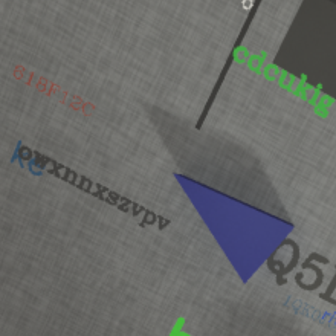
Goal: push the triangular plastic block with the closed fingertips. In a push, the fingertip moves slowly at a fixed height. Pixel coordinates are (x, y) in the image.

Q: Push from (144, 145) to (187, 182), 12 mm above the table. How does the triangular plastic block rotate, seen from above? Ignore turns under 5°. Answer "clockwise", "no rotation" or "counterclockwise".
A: no rotation
